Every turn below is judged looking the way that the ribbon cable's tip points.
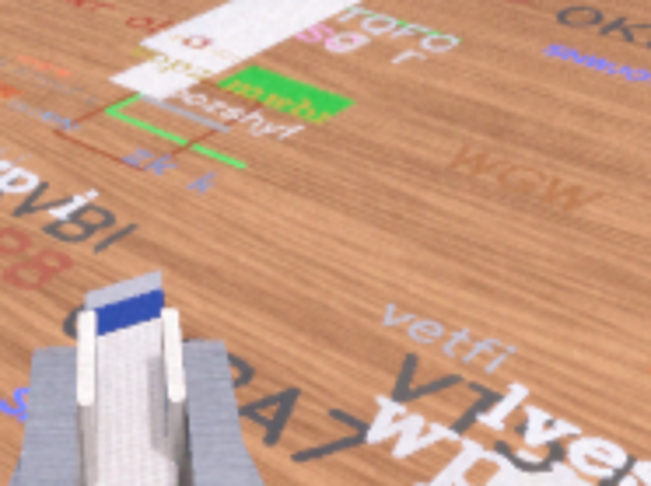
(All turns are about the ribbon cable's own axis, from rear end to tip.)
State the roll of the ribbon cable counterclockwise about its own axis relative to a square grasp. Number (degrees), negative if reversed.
18
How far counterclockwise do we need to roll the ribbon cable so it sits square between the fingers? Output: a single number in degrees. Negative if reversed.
-18
